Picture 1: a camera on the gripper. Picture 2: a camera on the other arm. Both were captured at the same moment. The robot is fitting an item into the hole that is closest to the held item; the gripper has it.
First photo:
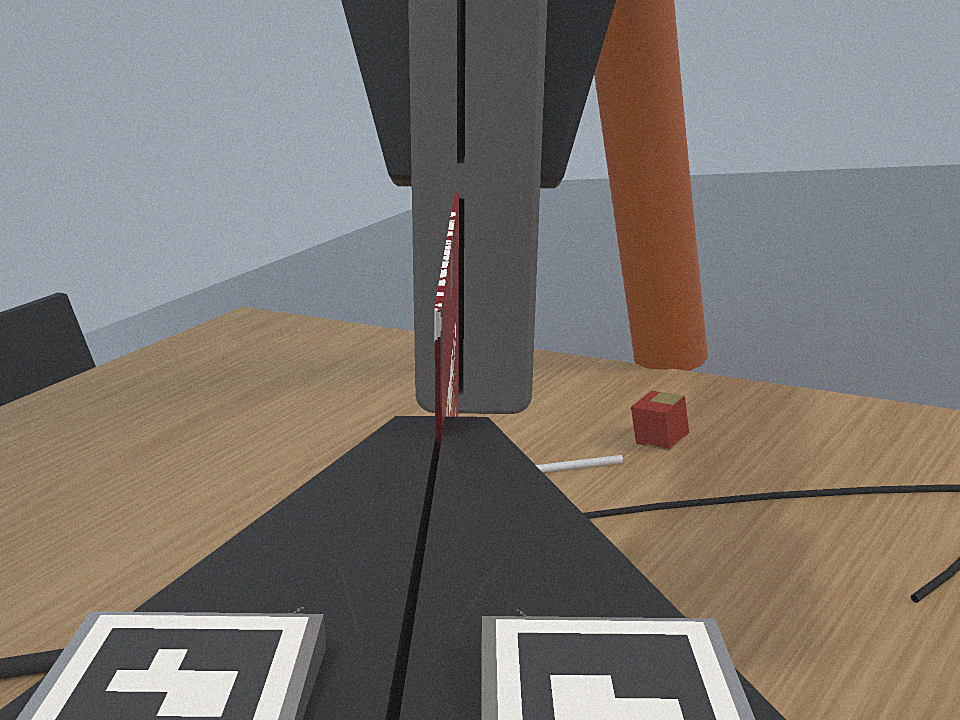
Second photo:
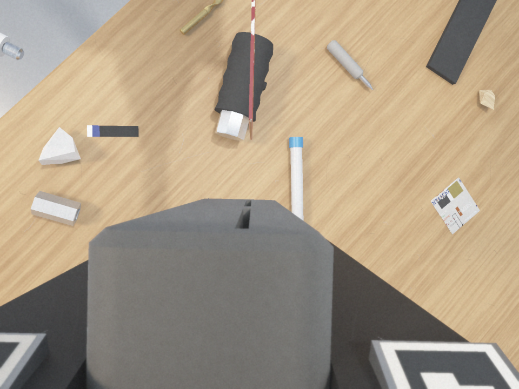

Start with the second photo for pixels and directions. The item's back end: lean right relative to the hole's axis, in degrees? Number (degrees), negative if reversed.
0

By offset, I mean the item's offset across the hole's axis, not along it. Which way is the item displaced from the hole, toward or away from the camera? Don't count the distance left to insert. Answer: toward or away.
toward

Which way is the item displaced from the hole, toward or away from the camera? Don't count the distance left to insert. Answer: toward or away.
toward
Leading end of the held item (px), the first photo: (456, 306)
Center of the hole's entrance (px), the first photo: (460, 301)
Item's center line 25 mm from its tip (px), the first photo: (453, 342)
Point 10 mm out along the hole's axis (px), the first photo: (459, 312)
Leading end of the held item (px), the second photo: (250, 131)
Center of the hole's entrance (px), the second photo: (248, 202)
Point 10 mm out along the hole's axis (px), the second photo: (249, 173)
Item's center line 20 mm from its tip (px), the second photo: (252, 71)
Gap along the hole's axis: 23.8 mm
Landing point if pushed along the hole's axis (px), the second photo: (249, 203)
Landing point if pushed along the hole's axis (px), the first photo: (459, 279)
